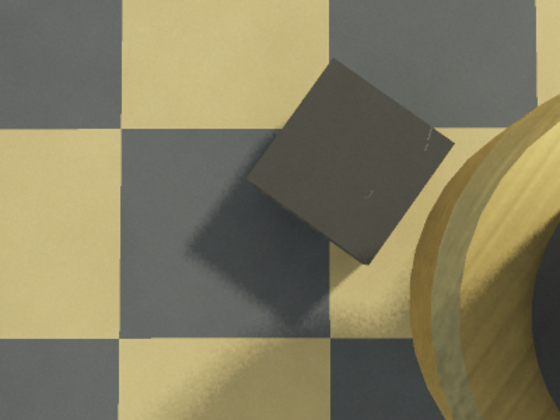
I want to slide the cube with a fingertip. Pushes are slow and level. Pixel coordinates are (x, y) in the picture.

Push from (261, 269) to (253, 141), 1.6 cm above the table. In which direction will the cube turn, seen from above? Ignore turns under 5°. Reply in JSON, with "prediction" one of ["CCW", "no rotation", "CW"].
{"prediction": "CW"}

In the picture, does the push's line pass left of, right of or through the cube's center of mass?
Left of it

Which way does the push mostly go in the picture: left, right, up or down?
up
